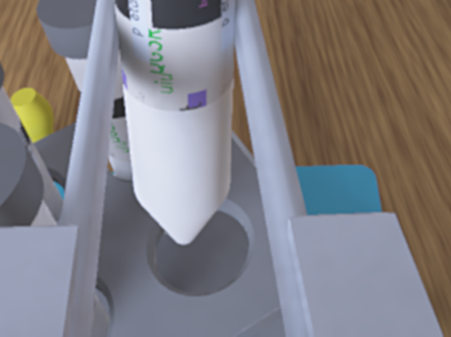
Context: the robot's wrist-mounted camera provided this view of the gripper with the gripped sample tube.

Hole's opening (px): [199, 241]
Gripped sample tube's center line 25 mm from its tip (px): [181, 179]
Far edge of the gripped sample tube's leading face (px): [180, 224]
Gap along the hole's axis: 9.8 mm
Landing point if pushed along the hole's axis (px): [190, 251]
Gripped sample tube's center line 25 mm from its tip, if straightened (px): [166, 184]
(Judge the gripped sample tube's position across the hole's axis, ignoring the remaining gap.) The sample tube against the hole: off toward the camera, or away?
toward the camera
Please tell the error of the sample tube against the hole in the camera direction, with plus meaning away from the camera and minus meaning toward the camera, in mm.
-1.9 mm
